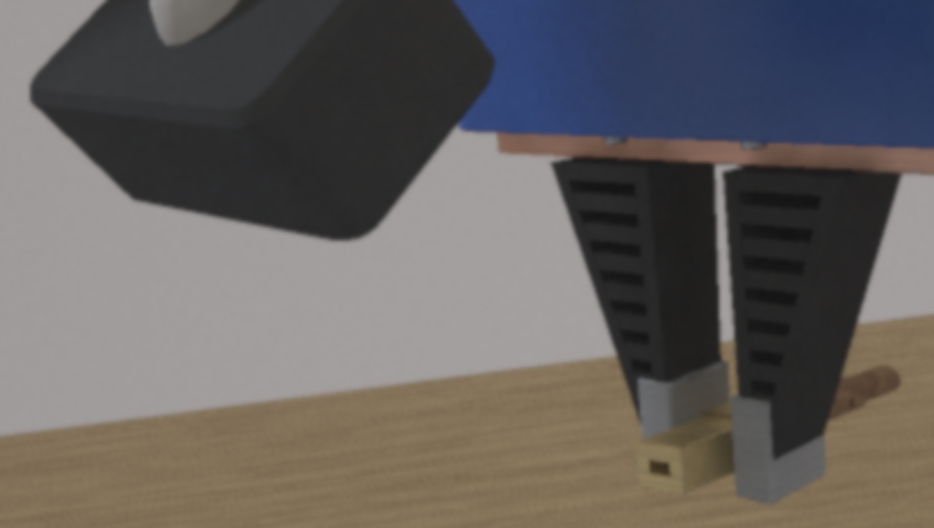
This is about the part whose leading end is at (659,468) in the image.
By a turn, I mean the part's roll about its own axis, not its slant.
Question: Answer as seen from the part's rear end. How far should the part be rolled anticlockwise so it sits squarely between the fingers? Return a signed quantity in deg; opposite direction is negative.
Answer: +4
